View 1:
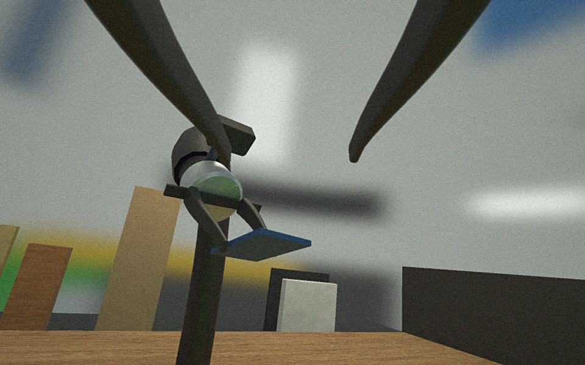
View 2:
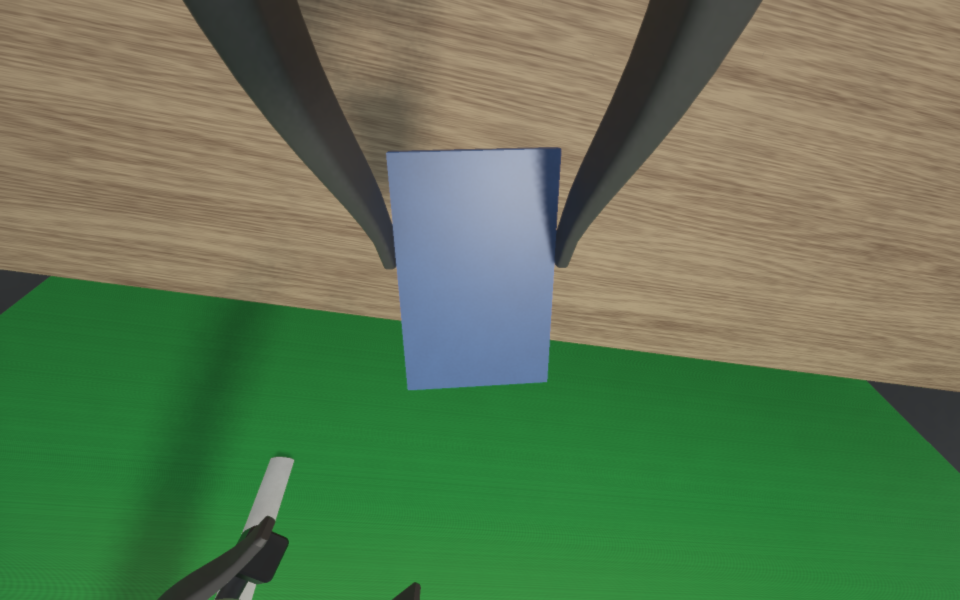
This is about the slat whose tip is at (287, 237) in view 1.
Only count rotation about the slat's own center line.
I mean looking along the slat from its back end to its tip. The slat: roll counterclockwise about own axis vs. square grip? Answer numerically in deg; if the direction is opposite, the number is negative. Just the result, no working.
4.8
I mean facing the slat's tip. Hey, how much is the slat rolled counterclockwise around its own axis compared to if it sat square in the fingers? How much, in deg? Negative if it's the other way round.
-4.8
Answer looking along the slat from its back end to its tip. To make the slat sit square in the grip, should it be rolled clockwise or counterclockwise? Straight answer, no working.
clockwise
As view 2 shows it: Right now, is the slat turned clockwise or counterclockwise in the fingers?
counterclockwise
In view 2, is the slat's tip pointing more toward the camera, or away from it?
away
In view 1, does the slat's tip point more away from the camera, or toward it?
toward
